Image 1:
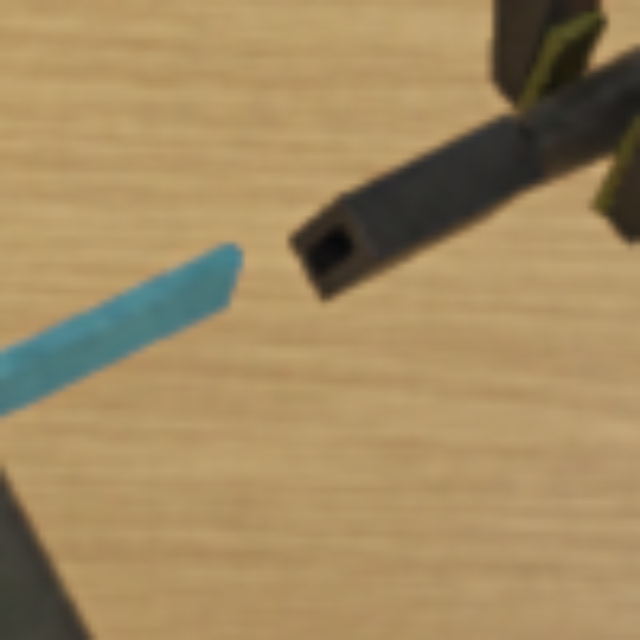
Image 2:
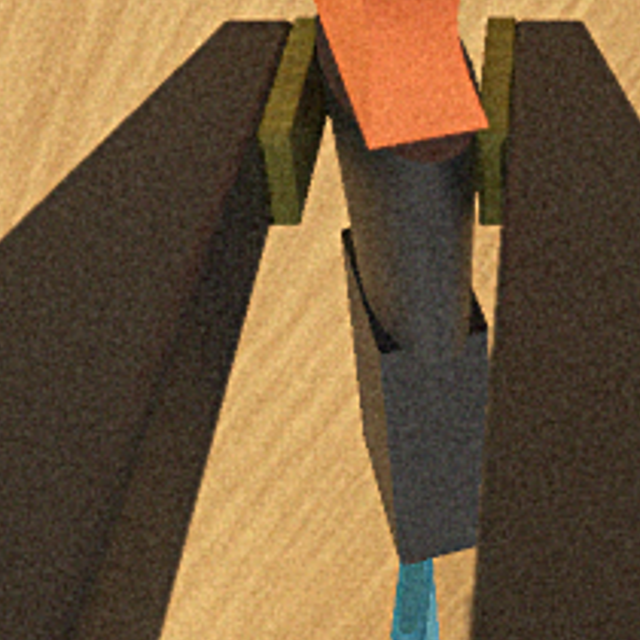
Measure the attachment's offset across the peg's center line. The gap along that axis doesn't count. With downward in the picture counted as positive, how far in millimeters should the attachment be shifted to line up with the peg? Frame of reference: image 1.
-2.2 mm
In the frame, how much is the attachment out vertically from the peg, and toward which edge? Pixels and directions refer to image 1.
2.2 mm, toward the bottom edge
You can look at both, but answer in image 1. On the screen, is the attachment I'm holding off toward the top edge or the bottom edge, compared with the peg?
bottom
